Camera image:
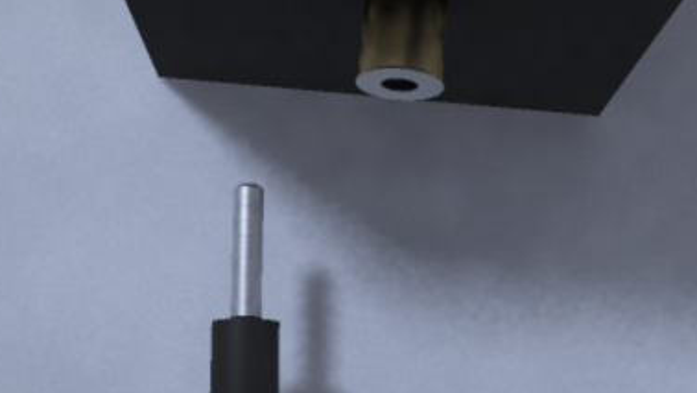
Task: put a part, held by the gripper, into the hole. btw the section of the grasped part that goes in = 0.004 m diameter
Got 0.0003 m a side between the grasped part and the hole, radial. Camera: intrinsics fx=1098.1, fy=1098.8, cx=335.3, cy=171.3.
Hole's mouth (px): (399, 84)
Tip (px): (248, 185)
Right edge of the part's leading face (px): (259, 185)
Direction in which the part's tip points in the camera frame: [0.00, -0.97, 0.25]
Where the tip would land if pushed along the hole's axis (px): (256, 119)

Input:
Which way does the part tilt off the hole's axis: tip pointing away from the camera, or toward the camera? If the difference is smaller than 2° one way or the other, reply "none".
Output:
none

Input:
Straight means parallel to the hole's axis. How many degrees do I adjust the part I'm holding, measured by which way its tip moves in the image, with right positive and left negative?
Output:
5°

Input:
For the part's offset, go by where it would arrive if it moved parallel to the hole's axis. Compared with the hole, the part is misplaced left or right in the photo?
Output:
Left

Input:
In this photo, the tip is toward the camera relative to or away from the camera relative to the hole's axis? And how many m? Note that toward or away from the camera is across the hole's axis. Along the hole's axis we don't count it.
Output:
Away, 0.0187 m

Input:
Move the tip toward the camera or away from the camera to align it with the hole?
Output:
Toward
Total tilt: 5°
